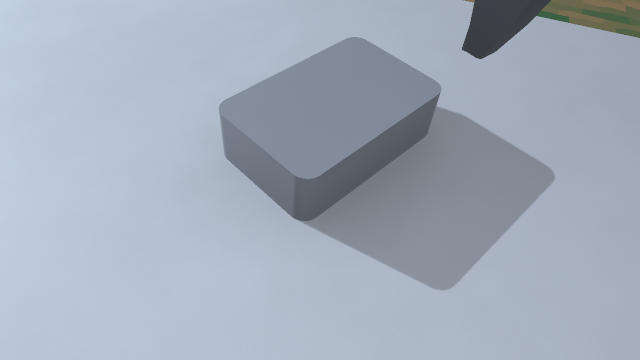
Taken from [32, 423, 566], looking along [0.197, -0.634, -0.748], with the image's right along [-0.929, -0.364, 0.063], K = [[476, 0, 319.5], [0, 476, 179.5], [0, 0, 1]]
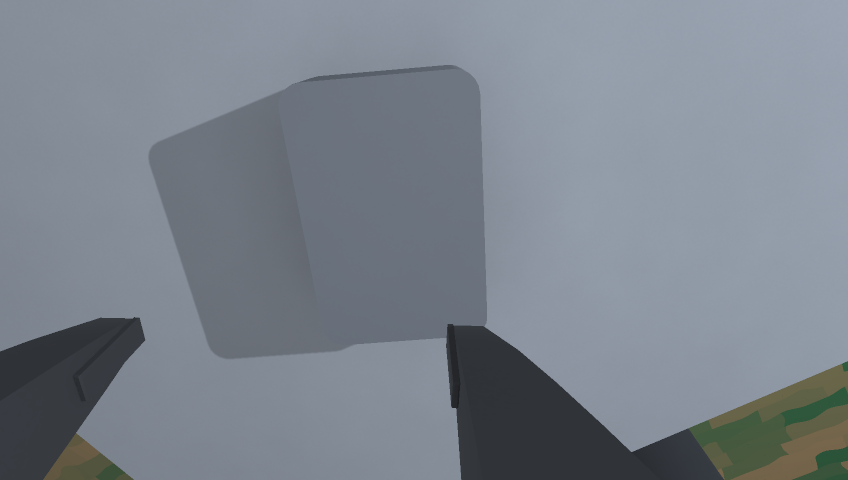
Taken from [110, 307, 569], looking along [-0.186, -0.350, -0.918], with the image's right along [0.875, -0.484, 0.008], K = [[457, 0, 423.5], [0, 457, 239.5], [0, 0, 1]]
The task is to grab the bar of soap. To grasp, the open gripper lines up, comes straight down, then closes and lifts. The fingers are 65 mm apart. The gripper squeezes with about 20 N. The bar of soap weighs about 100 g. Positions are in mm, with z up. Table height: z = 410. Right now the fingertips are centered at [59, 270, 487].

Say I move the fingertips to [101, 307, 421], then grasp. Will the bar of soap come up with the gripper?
No.

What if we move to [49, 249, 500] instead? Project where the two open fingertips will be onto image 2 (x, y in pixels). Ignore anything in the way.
[141, 456] and [453, 461]

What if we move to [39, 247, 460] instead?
[195, 361] and [417, 366]

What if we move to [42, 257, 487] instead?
[123, 400] and [405, 405]

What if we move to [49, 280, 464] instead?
[134, 265] and [387, 271]

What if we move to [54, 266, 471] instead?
[175, 311] and [434, 317]

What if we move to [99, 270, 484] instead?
[302, 238] and [618, 246]
